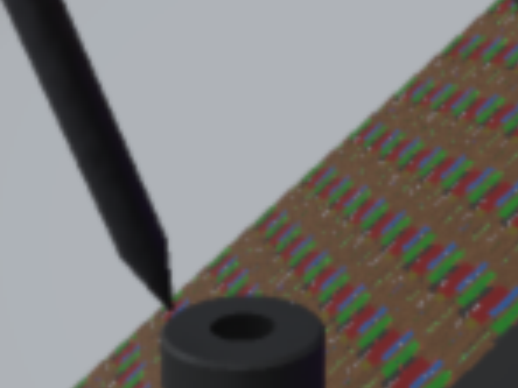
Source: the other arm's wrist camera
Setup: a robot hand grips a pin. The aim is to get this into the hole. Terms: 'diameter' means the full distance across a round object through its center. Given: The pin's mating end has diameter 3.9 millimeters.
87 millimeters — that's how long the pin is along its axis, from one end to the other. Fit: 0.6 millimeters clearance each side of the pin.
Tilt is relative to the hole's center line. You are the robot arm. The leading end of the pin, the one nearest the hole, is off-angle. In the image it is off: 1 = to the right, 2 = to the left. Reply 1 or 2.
1
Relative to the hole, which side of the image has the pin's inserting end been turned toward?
Right
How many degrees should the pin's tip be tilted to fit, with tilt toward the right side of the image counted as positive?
-19°
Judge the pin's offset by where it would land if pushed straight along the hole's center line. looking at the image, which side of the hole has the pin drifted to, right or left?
left
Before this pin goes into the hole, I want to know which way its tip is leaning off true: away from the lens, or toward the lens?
Away from the lens
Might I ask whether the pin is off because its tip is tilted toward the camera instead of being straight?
No
